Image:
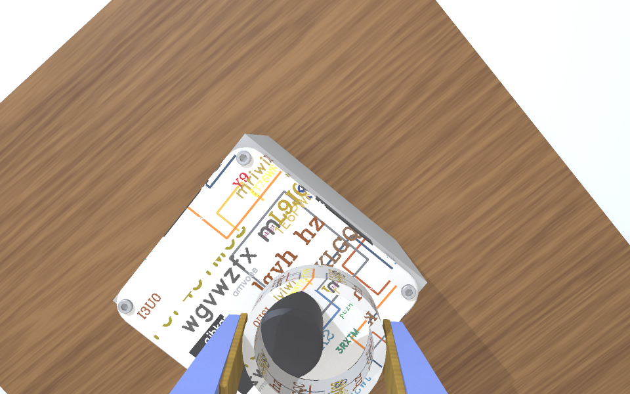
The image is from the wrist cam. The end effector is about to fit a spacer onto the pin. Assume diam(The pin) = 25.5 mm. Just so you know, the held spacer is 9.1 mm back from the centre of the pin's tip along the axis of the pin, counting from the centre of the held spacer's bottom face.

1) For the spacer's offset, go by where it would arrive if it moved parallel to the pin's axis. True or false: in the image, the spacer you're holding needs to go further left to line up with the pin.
True
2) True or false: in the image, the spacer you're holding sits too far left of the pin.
False
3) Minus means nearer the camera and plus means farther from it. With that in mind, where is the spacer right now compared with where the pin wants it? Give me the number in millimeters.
-10.7 mm
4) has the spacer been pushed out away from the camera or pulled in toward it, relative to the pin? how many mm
pulled in toward the camera, 10.7 mm
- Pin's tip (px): (285, 346)
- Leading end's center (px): (314, 328)
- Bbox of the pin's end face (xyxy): [253, 314, 318, 377]
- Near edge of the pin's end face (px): (289, 314)
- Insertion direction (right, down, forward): [0.02, -0.12, 0.99]
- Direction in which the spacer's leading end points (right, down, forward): [0.03, -0.11, 0.99]
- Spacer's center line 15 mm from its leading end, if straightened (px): (314, 346)
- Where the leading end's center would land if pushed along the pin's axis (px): (315, 318)
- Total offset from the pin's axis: 0.0140 m
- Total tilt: 0.4°
